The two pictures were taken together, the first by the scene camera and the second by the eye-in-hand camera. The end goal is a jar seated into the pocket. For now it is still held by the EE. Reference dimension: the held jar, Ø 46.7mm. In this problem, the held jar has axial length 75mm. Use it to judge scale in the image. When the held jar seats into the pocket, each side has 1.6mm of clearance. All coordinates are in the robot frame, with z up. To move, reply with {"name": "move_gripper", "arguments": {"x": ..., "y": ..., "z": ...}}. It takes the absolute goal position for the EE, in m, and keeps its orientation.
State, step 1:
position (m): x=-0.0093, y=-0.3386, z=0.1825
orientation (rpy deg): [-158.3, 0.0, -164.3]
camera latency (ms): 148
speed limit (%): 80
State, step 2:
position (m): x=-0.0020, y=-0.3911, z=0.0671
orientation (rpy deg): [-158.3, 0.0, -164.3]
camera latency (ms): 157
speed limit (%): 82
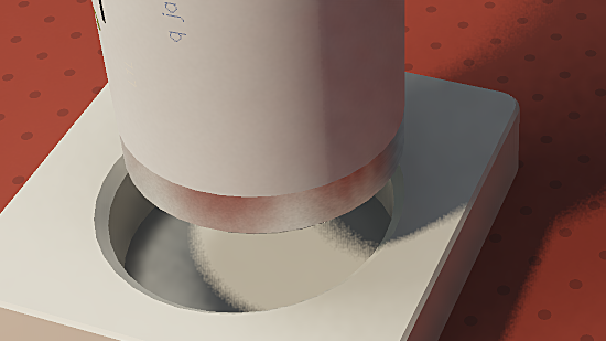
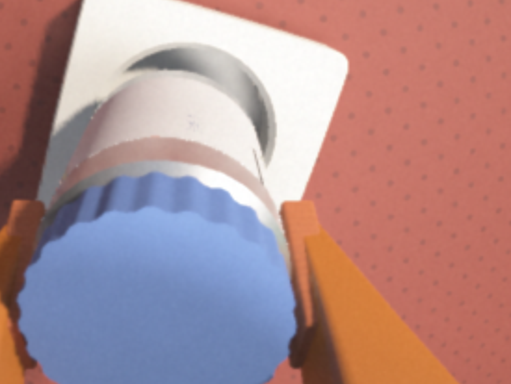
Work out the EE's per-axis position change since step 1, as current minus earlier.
x=0.0073, y=-0.0525, z=-0.1154
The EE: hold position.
{"name": "move_gripper", "arguments": {"x": -0.0020, "y": -0.3911, "z": 0.0671}}
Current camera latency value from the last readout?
157 ms
